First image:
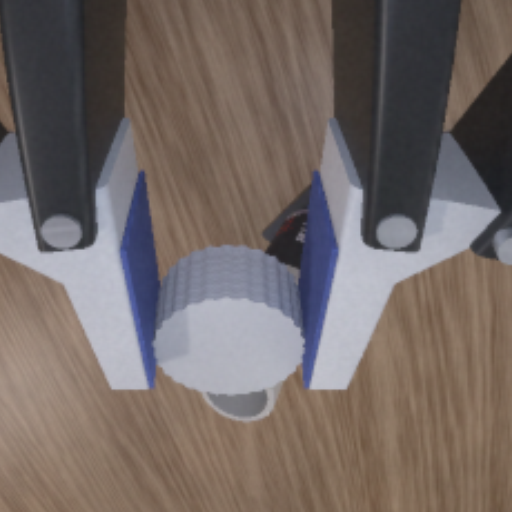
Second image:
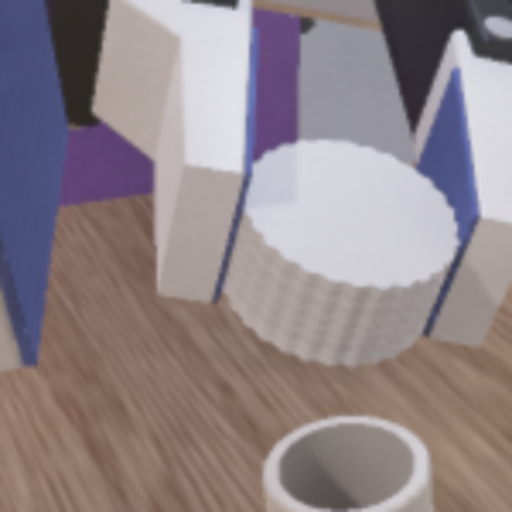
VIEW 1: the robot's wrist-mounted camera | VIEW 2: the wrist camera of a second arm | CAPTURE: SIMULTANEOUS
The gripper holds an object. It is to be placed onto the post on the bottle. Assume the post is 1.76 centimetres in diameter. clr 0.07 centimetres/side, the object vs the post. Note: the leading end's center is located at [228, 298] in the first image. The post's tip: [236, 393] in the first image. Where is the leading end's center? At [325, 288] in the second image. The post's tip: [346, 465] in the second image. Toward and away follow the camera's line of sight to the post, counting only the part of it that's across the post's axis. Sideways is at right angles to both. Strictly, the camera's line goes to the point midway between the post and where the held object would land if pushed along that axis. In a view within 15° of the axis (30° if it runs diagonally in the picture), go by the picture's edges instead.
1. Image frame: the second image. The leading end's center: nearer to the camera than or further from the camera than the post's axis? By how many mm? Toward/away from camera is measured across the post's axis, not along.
further, 27.4 mm
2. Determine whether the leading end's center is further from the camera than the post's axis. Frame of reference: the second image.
yes
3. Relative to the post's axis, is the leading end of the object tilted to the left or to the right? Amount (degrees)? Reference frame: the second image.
left, 18°
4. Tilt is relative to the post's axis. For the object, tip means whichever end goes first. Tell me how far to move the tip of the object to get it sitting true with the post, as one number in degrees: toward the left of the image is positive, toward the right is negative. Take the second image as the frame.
-18°
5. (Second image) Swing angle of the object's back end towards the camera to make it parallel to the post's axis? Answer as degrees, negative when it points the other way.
-13
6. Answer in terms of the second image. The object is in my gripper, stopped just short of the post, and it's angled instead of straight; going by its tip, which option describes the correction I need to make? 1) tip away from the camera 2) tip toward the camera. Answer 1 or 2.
2
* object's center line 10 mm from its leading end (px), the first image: [228, 340]
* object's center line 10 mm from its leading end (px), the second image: [346, 226]
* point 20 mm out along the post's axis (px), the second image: [330, 304]
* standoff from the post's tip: 4.7 mm
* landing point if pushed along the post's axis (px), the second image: [329, 321]
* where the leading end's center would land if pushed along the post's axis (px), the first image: [236, 285]
